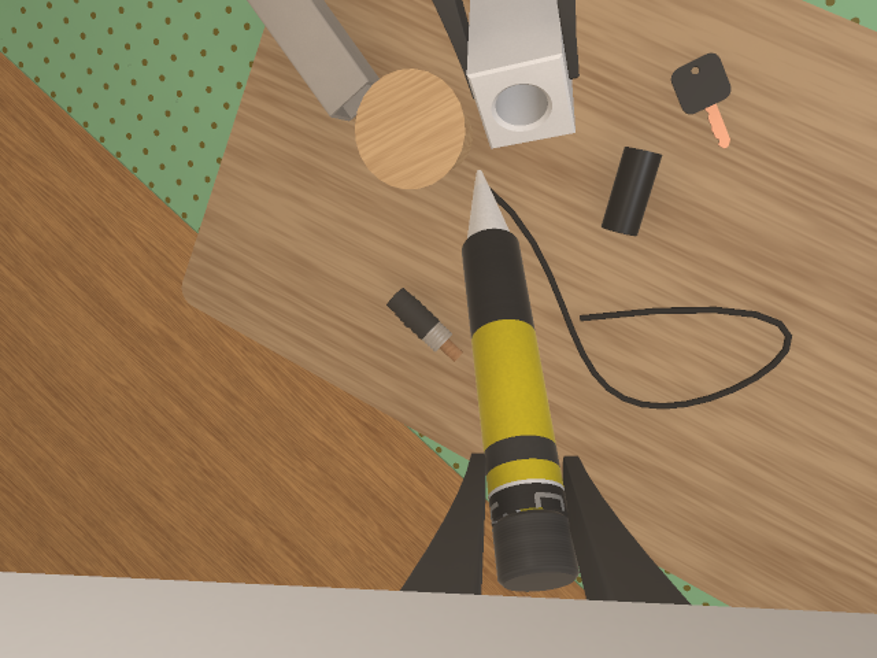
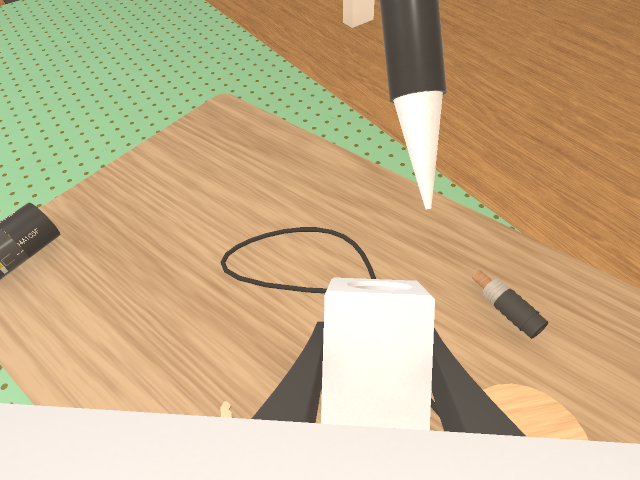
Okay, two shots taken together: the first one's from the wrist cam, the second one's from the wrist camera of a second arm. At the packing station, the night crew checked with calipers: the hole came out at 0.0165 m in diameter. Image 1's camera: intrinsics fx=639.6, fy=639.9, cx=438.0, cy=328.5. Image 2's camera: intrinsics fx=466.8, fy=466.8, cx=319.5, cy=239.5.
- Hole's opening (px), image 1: x=521, y=108
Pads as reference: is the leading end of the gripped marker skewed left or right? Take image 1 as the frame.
Left
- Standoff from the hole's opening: 22.9 mm
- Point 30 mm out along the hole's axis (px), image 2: x=382, y=183
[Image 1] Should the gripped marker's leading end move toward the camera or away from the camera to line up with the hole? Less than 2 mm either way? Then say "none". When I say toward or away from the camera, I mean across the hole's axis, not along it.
Toward
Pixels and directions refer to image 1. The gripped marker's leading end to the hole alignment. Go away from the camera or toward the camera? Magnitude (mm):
Toward, 3.8 mm
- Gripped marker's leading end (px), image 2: x=428, y=208
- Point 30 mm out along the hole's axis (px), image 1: x=522, y=180
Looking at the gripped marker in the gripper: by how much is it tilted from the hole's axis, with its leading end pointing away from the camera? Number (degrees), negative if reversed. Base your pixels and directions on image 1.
5.9
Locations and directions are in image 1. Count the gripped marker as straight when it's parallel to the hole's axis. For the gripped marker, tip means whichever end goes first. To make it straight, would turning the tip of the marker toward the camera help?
Yes
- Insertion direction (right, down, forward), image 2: [-0.03, 1.00, 0.04]
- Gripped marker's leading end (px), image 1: x=479, y=171
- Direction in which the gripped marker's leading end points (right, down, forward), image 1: [-0.06, -0.81, 0.59]
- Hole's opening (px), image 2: x=379, y=285
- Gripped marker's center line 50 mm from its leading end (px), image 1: x=497, y=299
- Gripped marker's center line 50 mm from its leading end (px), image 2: x=411, y=32
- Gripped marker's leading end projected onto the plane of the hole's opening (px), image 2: x=425, y=286
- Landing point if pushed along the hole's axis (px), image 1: x=480, y=118
